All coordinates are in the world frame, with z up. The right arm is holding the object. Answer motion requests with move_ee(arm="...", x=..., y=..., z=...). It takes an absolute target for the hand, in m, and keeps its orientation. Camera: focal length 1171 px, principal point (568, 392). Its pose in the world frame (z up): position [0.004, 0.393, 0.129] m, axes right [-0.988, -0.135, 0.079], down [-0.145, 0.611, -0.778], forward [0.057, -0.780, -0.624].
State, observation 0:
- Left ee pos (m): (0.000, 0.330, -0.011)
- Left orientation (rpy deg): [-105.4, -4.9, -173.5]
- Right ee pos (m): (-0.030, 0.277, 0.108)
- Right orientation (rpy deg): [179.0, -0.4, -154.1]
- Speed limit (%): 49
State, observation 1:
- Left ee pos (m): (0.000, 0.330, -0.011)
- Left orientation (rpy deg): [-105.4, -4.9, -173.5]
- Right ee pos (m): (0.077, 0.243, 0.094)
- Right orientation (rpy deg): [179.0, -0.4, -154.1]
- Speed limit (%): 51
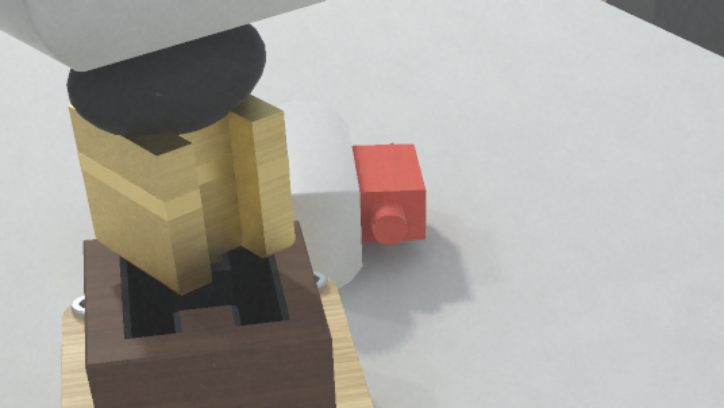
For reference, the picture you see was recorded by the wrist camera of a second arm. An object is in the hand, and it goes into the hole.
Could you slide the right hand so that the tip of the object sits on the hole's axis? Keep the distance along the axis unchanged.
move_ee(arm="right", x=0.075, y=0.247, z=0.094)
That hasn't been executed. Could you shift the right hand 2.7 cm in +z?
move_ee(arm="right", x=0.077, y=0.243, z=0.121)
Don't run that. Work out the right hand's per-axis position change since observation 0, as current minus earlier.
(0.107, -0.034, -0.014)
